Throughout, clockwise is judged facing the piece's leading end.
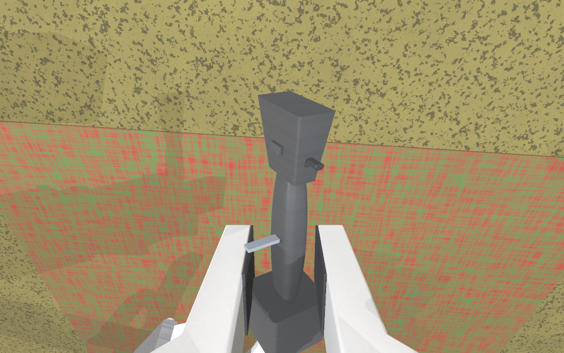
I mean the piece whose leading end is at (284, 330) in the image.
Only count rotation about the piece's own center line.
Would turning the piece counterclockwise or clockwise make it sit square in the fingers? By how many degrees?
counterclockwise, 31°

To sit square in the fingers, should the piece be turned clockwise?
no
